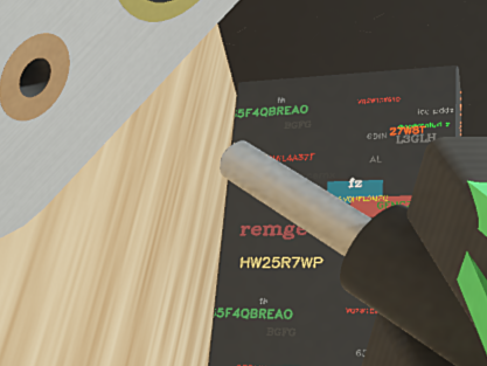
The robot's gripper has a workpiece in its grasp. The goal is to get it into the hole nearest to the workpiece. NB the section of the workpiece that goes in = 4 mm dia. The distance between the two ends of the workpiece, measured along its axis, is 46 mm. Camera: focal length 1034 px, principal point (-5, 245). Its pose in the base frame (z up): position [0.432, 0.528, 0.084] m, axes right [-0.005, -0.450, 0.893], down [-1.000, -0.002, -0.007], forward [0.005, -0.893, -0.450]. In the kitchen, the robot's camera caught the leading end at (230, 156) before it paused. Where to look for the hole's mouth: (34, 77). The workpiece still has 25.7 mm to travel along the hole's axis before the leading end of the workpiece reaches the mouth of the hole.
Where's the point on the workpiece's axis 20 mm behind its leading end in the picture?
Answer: (394, 260)
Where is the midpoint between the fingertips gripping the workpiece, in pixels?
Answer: (441, 262)
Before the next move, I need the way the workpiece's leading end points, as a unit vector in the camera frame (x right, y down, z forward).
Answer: [-0.55, -0.50, 0.67]
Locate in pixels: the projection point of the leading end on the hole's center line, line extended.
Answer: (206, 173)
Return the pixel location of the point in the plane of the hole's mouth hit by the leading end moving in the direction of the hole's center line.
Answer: (57, 64)
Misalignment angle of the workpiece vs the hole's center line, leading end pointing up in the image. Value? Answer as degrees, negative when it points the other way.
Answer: +4
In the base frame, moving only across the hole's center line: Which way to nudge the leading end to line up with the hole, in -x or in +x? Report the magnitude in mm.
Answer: -x, 1.8 mm
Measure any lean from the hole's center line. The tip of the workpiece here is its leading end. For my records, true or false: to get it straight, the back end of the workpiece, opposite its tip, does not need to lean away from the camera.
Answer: False
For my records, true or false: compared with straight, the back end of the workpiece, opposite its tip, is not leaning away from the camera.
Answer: True
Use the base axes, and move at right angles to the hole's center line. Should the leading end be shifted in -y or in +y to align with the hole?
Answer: +y
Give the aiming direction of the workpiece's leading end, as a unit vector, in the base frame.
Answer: [0.51, -0.35, -0.79]
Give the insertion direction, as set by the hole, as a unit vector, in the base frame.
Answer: [0.47, -0.28, -0.84]
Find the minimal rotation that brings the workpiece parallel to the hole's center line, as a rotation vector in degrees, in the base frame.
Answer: [4, 3, 1]
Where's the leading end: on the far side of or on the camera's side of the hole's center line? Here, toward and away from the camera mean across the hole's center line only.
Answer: Far side
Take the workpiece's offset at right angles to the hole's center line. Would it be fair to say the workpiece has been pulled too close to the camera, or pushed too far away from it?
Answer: pushed
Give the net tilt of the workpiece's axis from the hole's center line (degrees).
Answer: 5 degrees
